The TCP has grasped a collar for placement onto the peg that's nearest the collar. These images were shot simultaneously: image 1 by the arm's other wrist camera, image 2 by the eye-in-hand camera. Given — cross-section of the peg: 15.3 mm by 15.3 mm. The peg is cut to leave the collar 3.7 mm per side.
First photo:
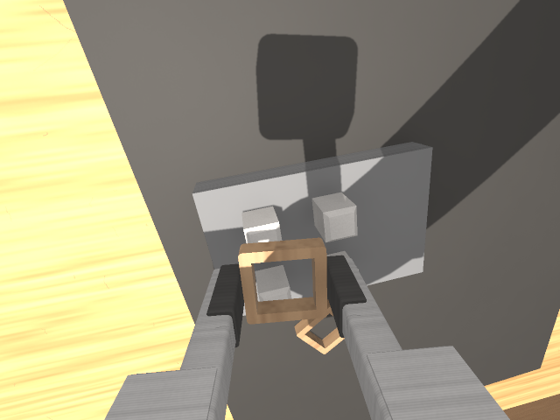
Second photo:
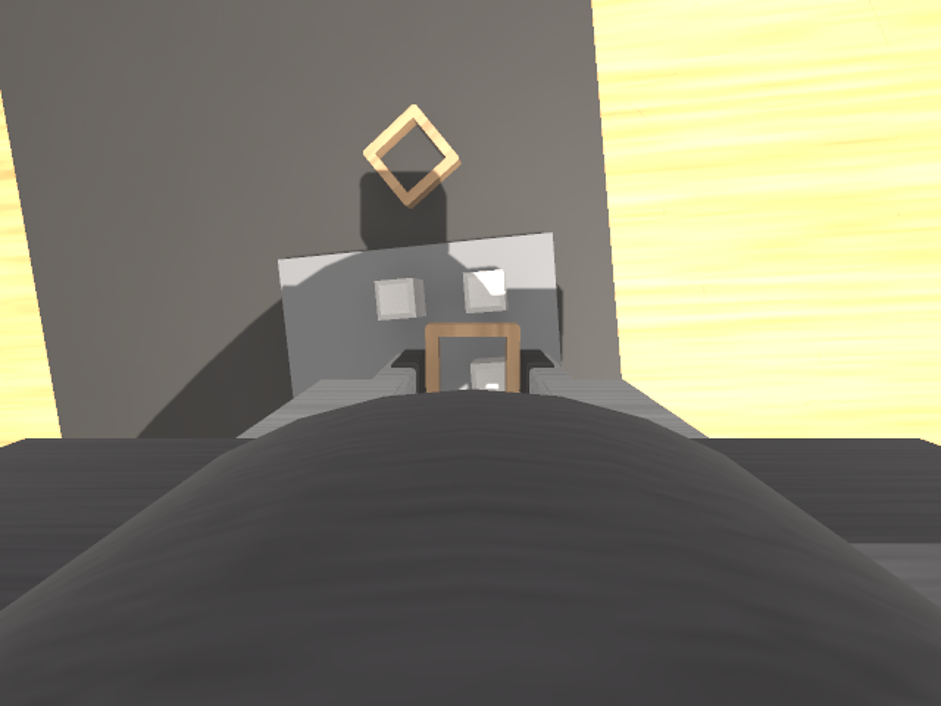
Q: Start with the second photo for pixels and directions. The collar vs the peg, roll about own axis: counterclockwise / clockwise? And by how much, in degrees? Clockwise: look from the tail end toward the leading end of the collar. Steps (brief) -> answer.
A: Across its leading end, its midline runs from (427, 366) to (517, 366)
Matched to the peg, that would run from (428, 370) to (517, 362)
So it's rolled about 5° clockwise
Answer: clockwise, 5°
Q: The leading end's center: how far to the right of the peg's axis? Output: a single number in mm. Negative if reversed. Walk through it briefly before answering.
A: Leading end at (472, 366), peg at (491, 383)
Gap along the axis ≈ 12.8 mm
Pushed straight on, it lands at (476, 361)
Its miss has a component of 14.2 px left
Scale that way ≈ 2.63 px/mm
Offset = 14.2 / 2.63 = 5.4 mm
Answer: -5.4
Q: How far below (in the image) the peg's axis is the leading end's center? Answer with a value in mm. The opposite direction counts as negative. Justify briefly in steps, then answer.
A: Leading end at (472, 366), peg at (491, 383)
Gap along the axis ≈ 12.8 mm
Pushed straight on, it lands at (476, 361)
Its miss has a component of 21.7 px toward the top of the picture
Scale that way ≈ 2.61 px/mm
Offset = 21.7 / 2.61 = 8.3 mm
Answer: -8.3
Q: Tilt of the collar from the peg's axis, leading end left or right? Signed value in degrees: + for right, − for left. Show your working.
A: Leading end at (472, 366)
10 mm back along its center line: (472, 372)
If it were straight, that would be at (468, 370)
The difference has a component of 3.7 px right
At about 3.01 px/mm, that's 3.7 / 3.01 = 1.2 mm
Its tail end leans asin(1.2 / 10) = 7° that way, so its leading end points left
Answer: -7
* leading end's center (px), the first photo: (283, 275)
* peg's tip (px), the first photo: (264, 243)
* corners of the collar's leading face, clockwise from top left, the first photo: (239, 243), (322, 237), (323, 304), (248, 311)
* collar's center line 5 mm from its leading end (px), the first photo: (284, 283)
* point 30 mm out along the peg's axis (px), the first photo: (275, 289)
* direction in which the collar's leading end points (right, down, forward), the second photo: [0.00, -0.14, 0.99]
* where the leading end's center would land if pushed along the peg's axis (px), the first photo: (278, 257)
